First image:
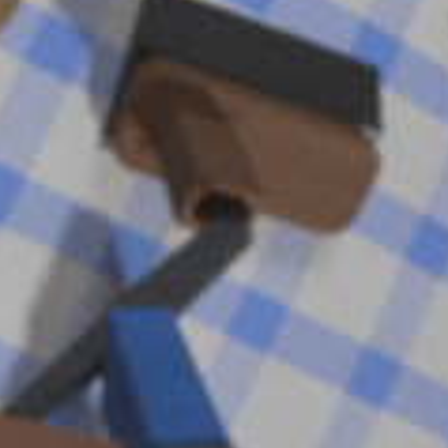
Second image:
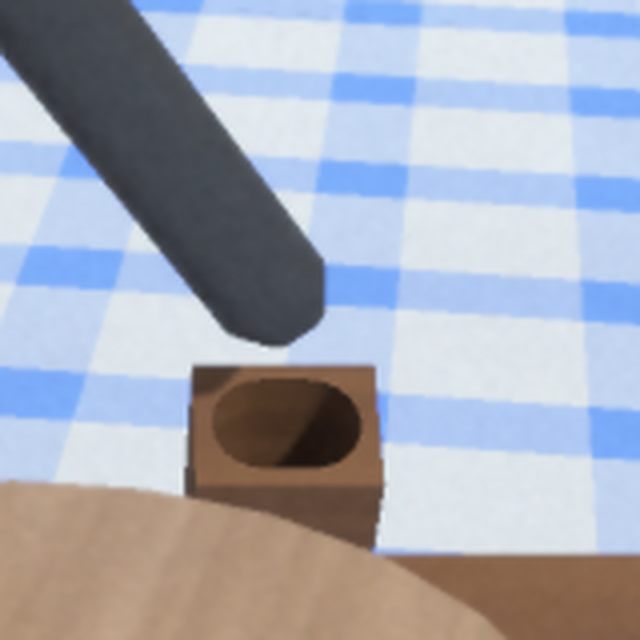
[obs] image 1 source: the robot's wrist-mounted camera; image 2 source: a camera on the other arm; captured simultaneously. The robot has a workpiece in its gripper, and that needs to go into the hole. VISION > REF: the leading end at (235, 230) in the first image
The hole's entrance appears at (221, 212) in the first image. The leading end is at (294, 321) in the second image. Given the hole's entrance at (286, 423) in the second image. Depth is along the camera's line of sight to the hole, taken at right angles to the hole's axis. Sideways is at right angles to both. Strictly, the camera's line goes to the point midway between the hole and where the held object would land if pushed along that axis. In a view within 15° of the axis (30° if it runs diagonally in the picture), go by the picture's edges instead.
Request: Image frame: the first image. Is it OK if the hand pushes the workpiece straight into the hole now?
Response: Not yet. Swing the workpiece's rear end 20 deg right and 23 deg away from the camera, pivoting on its leading end. Roll it 21 deg clockwise, as seen from its rear end. Move the workpiece 1.3 mm left and 1.5 mm away from the camera. Then slide it straight in.
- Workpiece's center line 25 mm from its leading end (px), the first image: (195, 265)
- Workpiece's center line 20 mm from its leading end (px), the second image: (177, 170)
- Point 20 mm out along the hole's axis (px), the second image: (303, 270)
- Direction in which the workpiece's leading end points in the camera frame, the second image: [0.47, 0.59, 0.66]
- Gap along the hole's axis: 11.1 mm
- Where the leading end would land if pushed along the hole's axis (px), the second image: (285, 404)
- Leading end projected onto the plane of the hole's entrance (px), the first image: (225, 203)
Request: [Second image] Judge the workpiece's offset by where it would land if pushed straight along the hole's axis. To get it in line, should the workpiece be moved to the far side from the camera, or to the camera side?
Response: To the camera side, 1.9 mm.
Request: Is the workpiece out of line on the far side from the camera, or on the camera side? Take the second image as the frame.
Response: On the far side from the camera, 1.9 mm.
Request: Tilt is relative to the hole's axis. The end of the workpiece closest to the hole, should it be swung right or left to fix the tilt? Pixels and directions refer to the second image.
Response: It should be swung left.
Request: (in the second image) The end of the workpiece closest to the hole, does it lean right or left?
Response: It leans right.
